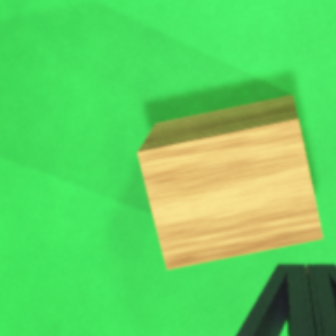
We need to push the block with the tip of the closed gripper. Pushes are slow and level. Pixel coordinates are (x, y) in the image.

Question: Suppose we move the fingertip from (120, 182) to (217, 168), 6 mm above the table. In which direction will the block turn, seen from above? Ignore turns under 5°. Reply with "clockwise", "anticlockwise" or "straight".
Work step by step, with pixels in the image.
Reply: In the image, it goes mostly right.
The center of mass is at (233, 177). Projected to the push's height, it's at (235, 164).
The push's line passes through the center of mass.
Pushing right, through the center of mass, slides it with almost no turn.
Answer: straight
